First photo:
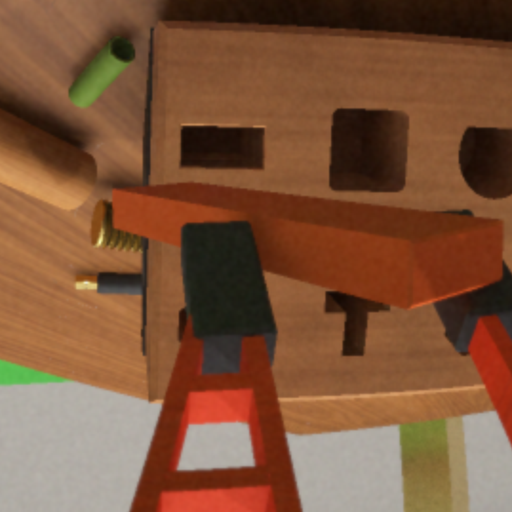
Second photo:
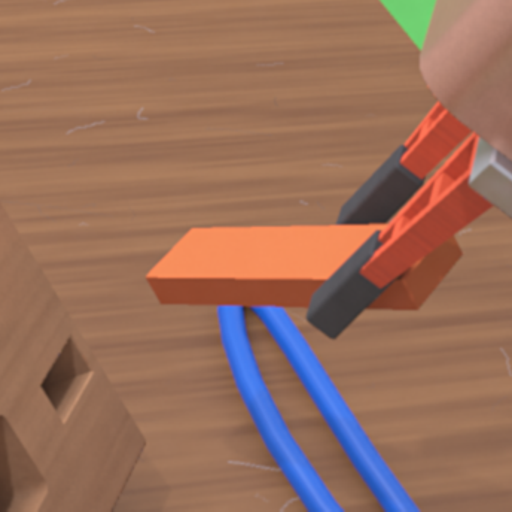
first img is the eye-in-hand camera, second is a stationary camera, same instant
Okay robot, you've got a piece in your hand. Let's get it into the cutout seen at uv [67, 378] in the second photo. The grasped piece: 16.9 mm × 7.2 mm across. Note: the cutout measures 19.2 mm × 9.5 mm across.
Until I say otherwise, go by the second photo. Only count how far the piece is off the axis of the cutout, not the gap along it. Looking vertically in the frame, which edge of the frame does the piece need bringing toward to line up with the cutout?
The bottom edge
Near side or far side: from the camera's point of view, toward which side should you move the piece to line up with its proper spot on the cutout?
Near side
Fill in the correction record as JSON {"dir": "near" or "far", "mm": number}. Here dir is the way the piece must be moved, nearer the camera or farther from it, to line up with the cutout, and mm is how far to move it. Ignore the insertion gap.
{"dir": "near", "mm": 12}
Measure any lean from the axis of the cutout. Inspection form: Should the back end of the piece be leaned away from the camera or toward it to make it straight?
The back end should be leaned 22° away from the camera.
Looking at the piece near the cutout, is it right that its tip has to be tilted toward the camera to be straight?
Yes
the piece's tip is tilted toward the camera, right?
no
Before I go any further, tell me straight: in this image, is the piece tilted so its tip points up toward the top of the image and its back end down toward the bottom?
Yes
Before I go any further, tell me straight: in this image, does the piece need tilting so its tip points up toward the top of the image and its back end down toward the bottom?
No
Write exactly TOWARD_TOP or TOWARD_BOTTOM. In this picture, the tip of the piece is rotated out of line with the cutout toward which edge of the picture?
TOWARD_TOP
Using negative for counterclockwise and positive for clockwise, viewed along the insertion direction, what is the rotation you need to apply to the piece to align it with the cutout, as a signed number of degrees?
+3°
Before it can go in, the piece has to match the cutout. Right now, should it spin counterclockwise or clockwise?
clockwise
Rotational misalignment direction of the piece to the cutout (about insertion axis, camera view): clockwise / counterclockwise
counterclockwise
